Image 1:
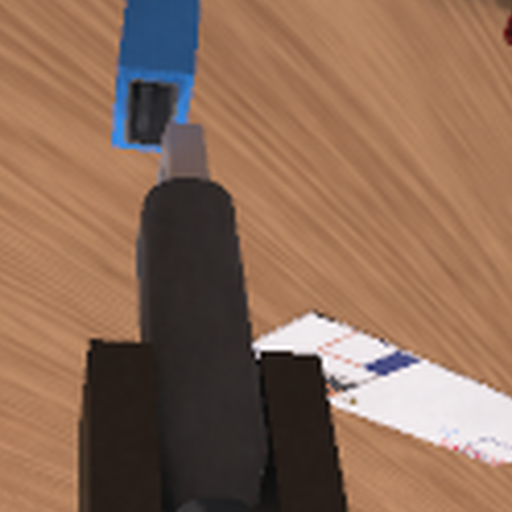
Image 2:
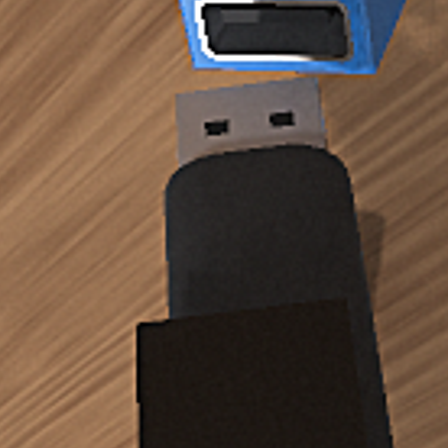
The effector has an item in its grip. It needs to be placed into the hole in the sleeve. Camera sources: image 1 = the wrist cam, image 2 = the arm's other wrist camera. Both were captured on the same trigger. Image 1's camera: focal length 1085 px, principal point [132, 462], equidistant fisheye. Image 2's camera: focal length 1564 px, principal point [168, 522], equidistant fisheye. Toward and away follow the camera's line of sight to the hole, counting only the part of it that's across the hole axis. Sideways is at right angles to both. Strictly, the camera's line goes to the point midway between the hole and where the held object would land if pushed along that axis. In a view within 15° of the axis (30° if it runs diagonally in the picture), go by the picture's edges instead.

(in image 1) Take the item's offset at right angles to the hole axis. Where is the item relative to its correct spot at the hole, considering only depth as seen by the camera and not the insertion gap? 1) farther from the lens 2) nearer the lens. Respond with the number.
1
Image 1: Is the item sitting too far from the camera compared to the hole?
Yes
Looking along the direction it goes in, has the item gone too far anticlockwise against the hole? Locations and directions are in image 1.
No
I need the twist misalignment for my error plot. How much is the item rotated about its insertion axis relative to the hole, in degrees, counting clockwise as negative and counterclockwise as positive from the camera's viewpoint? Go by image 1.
-3°
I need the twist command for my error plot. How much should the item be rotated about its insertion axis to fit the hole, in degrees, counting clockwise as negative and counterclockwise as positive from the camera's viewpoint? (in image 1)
3°
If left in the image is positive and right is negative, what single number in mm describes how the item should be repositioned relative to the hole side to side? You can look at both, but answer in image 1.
+3.8 mm
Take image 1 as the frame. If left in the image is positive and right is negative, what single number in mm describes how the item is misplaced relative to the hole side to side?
-3.8 mm
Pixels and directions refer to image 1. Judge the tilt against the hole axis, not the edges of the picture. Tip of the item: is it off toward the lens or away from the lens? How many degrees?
Away from the lens, 19°
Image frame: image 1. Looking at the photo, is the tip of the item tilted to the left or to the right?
To the left.
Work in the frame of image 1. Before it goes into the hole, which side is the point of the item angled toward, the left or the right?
It's angled toward the left.
